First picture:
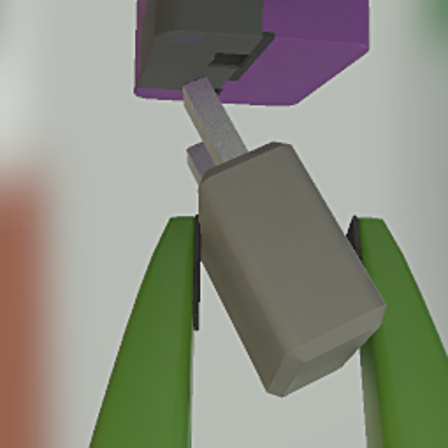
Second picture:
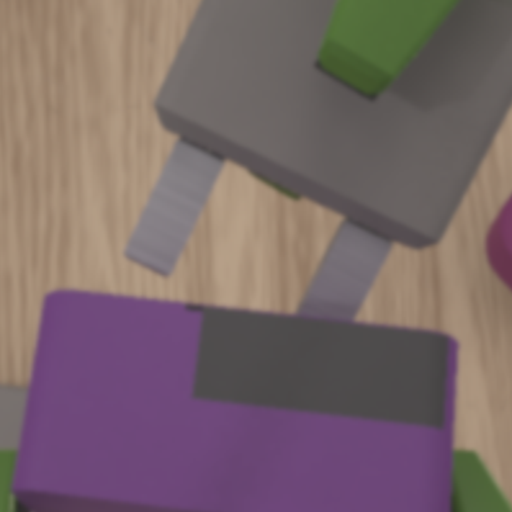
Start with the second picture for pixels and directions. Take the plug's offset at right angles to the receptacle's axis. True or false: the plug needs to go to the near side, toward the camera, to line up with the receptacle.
True
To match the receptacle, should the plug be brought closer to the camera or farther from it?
Closer
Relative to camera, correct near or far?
Near
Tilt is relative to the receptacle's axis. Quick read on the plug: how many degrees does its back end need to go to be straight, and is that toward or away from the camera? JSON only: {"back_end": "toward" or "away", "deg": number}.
{"back_end": "away", "deg": 25}
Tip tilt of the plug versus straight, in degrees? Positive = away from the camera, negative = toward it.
+25°
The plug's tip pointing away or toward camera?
away
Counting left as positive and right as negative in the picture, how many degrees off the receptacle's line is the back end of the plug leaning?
-20°
